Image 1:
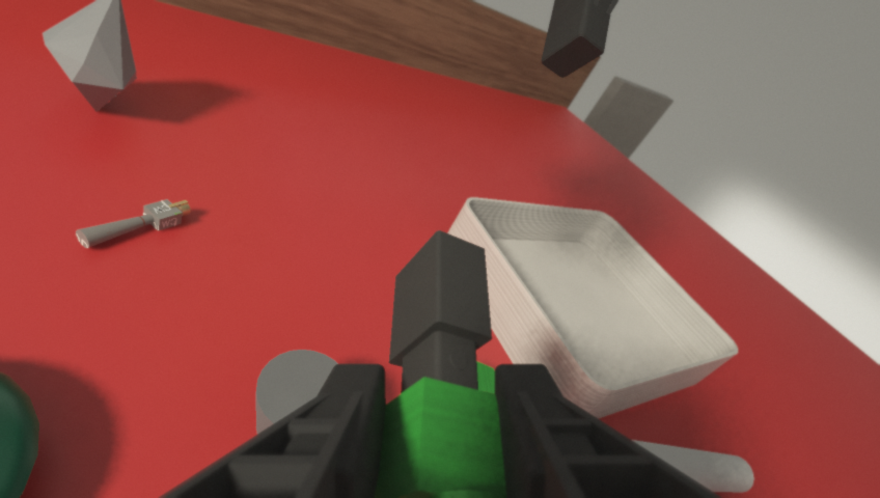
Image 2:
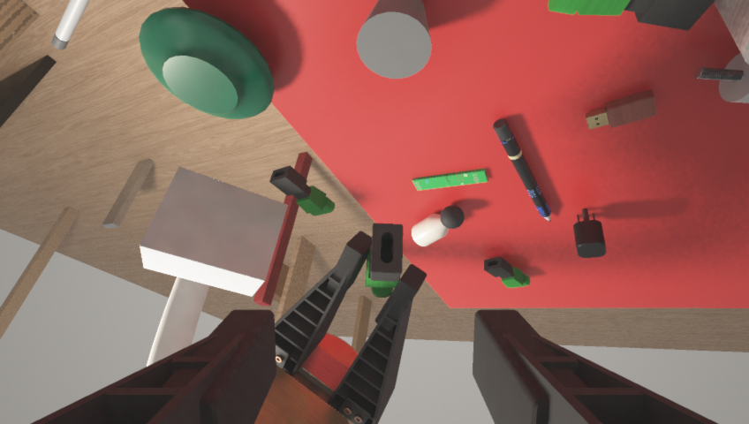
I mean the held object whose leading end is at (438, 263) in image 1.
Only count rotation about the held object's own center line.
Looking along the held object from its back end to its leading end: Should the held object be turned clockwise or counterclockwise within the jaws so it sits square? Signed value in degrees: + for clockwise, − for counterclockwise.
-31.3
